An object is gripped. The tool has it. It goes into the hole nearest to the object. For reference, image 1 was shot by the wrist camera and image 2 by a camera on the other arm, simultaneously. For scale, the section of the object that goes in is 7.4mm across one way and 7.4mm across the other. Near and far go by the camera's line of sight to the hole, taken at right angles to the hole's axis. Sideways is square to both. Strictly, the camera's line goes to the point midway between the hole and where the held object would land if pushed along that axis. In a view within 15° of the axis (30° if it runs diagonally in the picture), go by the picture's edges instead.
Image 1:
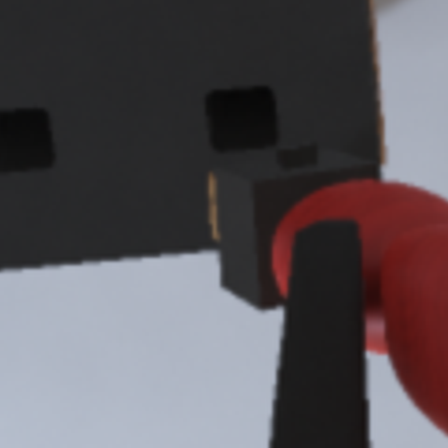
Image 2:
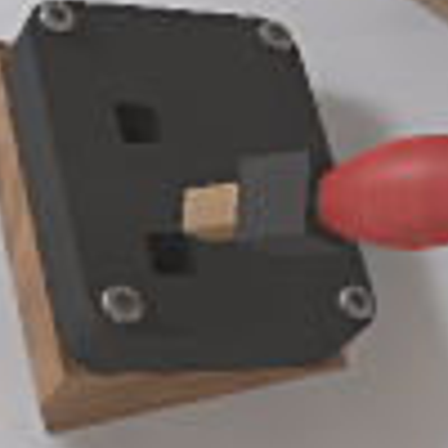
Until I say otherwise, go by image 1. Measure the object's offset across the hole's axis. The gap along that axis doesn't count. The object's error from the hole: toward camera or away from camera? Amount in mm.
Away from camera, 1.5 mm.
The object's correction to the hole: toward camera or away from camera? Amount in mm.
Toward camera, 1.5 mm.
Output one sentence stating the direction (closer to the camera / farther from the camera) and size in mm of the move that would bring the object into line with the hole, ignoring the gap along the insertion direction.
Move it 1.5 mm closer to the camera.
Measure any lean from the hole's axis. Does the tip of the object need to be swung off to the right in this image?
Yes.
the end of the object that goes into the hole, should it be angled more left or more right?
right
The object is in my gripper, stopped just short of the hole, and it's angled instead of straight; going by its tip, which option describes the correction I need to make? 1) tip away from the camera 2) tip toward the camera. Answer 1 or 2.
2
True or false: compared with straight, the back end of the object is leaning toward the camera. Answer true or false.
true
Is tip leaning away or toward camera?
away
